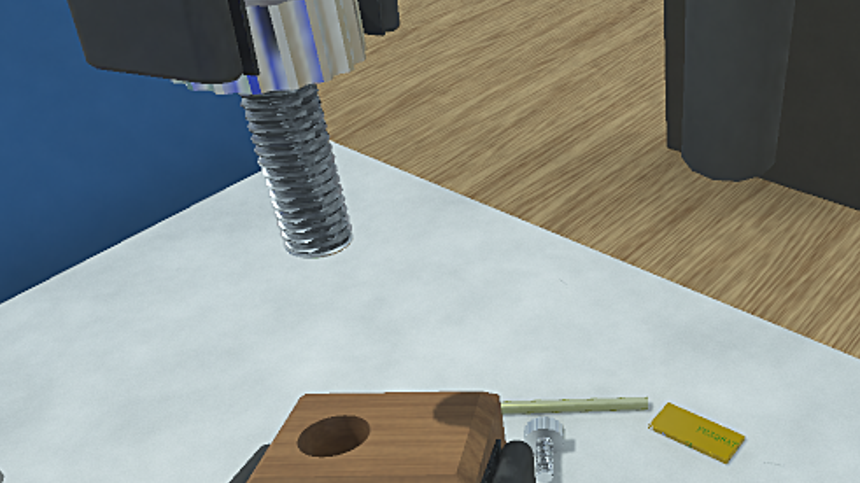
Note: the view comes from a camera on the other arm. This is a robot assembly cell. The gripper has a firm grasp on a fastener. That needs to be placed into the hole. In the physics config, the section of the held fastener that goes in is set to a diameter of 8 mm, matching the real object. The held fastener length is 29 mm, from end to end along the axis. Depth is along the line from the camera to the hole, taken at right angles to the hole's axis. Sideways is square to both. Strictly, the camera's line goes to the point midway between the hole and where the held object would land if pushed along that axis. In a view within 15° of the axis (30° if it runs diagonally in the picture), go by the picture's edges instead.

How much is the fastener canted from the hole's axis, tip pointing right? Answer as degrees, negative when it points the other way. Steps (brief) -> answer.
Tip at (319, 242)
20 mm back along its center line: (273, 73)
If it were straight, that would be at (276, 67)
The difference has a component of 4.5 px left
At about 10.27 px/mm, that's 4.5 / 10.27 = 0.4 mm
Its tail end leans asin(0.4 / 20) = 1° that way, so its tip points right
So: +1
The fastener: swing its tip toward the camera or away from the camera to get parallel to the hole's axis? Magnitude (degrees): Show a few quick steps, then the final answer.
Tip at (319, 242)
20 mm back along its center line: (273, 73)
If it were straight, that would be at (276, 67)
The difference has a component of 4.9 px toward the camera
At about 2.07 px/mm, that's 4.9 / 2.07 = 2.4 mm
Its tail end leans asin(2.4 / 20) = 7° that way, so its tip points away from the camera
So: toward, 7 deg
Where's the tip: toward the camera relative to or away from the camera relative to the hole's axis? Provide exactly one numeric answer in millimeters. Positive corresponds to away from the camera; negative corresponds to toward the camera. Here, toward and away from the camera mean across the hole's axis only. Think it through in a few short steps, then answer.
Tip at (319, 242), hole at (334, 435)
Gap along the axis ≈ 24.4 mm
Pushed straight in, it lands at (361, 411)
Its miss has a component of 16.5 px away from the camera
Scale that way ≈ 4.17 px/mm
Offset = 16.5 / 4.17 = 4.0 mm
So: +4.0
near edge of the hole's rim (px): (338, 455)
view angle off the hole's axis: 56 deg
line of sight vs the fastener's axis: 62 deg
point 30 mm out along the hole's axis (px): (274, 214)
